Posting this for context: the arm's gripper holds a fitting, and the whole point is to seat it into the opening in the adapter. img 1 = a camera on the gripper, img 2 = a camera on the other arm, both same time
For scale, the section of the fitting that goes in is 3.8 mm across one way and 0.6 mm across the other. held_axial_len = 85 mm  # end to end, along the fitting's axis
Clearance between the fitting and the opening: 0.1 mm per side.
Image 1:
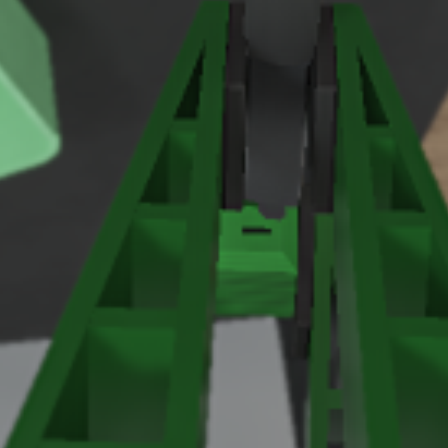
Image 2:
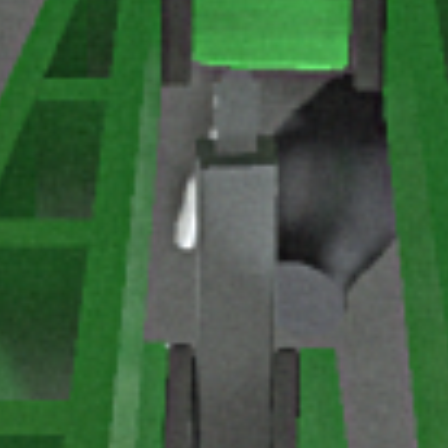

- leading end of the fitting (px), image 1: (272, 218)
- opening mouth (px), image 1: (257, 230)
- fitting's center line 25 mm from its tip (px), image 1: (276, 133)
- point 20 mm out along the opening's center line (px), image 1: (259, 165)
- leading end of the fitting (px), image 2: (237, 68)
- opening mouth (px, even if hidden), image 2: (260, 46)
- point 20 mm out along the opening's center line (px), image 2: (257, 230)
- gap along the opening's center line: 3 mm
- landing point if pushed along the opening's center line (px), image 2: (237, 40)
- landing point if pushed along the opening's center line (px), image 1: (271, 226)
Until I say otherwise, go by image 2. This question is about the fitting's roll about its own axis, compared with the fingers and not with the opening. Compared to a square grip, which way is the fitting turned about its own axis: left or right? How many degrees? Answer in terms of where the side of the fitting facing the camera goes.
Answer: Hard to tell from this view: probably between 1 degree left and 28 degrees right. I'd look again from closer, or from another side.
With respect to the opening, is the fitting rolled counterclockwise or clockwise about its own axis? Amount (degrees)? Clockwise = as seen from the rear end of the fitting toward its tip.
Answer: Unclear from this view: somewhere between 28 degrees clockwise and 1 degree counterclockwise. I'd look again from closer, or from another side.
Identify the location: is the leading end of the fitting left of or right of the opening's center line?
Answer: left
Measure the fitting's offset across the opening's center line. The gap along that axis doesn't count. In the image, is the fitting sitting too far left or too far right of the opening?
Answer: Left
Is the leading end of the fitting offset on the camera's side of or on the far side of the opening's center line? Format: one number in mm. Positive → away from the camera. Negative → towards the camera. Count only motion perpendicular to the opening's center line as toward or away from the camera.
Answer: 1
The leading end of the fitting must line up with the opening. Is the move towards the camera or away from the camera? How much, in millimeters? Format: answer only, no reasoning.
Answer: 1 mm towards
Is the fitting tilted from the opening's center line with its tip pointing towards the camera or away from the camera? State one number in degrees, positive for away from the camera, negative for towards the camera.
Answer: 0
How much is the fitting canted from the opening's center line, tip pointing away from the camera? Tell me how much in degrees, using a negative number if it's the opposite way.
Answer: 0
